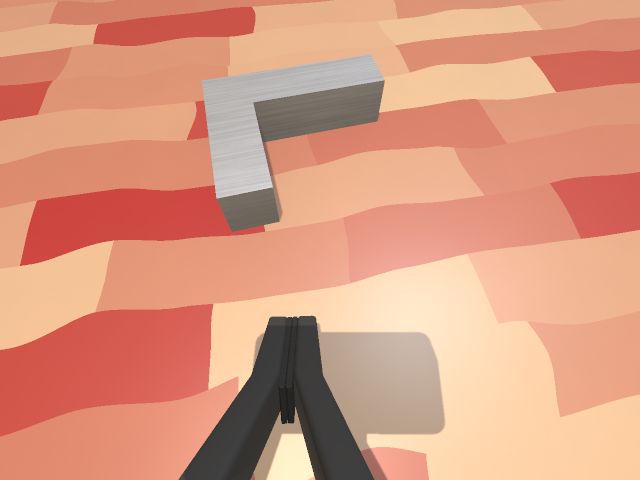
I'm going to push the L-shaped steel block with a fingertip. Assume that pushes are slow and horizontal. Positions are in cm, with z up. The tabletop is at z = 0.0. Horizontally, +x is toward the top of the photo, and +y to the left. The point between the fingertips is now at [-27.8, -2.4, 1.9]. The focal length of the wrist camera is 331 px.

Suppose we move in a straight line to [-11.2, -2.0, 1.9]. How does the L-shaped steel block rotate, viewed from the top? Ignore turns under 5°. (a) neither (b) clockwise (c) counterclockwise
c

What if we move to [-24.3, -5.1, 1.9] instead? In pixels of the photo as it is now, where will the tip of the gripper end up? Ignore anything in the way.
[358, 252]

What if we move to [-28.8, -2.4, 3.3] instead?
[289, 352]

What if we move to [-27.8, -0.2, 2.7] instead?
[230, 327]

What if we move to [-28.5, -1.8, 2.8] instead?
[273, 346]

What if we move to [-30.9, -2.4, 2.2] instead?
[289, 424]
